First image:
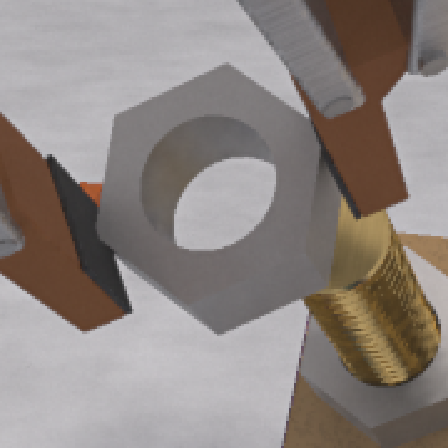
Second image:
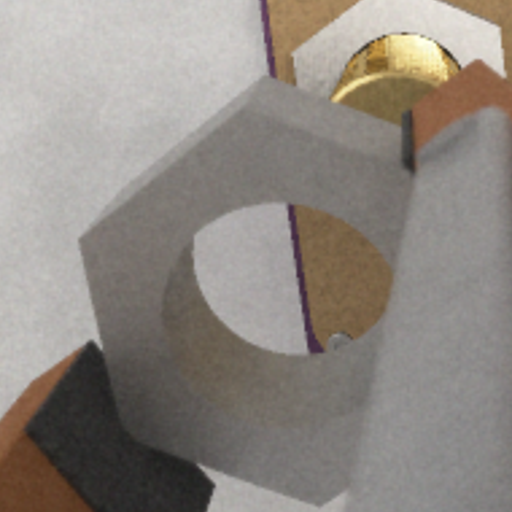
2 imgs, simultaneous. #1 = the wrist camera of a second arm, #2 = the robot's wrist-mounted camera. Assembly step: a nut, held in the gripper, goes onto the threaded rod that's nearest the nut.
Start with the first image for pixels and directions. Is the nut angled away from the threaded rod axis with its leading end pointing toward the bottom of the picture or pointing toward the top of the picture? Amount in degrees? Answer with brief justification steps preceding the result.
Leading end at (237, 220)
20 mm back along its center line: (208, 183)
If it were straight, that would be at (207, 177)
The difference has a component of 6.4 px toward the bottom of the picture
At about 5.34 px/mm, that's 6.4 / 5.34 = 1.2 mm
Its tail end leans asin(1.2 / 20) = 3° that way, so its leading end points toward the top of the picture
=> 3° up
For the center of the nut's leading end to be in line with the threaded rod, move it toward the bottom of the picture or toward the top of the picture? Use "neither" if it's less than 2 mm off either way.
Up
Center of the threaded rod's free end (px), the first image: (332, 237)
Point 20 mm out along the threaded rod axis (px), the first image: (309, 197)
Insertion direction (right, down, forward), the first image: [0.23, 0.21, 0.95]
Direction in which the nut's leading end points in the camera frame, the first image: [0.22, 0.16, 0.96]
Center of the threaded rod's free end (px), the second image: (395, 156)
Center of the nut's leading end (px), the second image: (296, 258)
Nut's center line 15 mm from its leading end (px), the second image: (286, 301)
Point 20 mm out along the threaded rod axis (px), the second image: (392, 185)
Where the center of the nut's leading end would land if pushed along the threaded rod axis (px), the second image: (313, 216)
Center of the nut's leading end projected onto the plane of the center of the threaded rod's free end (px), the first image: (267, 263)
